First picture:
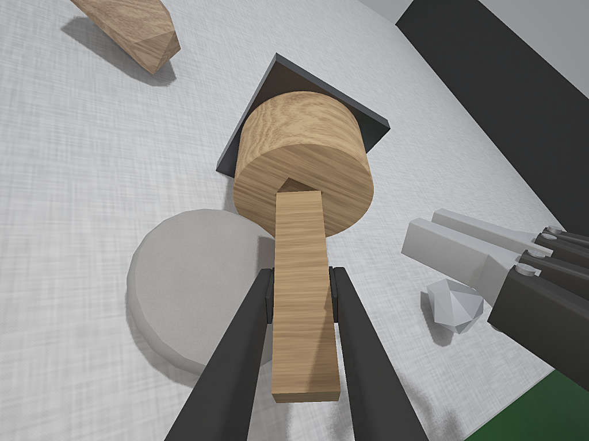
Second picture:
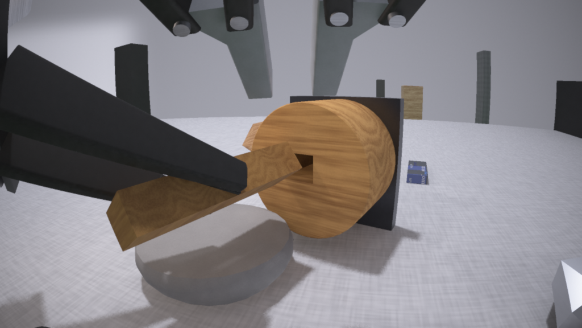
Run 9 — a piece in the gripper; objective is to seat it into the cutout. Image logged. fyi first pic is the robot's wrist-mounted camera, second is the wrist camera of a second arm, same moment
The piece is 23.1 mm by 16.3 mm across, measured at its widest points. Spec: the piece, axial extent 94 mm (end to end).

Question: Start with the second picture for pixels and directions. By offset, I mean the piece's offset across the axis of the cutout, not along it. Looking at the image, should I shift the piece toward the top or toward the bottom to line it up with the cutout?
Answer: Shift it toward the bottom of the image.
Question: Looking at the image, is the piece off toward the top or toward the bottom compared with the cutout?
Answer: It's off toward the top of the image.
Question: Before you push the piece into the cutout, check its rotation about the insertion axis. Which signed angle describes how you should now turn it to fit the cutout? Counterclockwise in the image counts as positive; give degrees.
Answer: -34°
